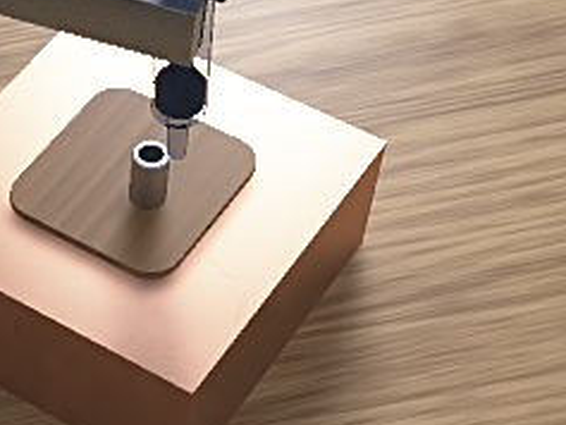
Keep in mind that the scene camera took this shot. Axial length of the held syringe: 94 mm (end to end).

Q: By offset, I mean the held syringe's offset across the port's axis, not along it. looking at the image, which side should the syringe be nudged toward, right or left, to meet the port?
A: left

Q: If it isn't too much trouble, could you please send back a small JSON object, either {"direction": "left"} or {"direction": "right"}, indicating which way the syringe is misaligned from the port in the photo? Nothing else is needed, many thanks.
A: {"direction": "right"}

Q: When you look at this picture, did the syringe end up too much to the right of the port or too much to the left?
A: right

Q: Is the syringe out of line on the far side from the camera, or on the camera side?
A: On the camera side, 2.0 mm.

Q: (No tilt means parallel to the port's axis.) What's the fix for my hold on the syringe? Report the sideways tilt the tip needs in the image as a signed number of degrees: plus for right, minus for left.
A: -1.8°

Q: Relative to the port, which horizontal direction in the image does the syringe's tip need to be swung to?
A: Left

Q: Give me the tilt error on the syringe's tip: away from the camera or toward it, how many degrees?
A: Away from the camera, 6.2°

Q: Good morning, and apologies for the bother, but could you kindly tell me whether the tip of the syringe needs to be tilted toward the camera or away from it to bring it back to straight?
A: Toward

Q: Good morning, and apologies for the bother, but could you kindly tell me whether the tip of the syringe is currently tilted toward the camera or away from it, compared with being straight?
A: Away
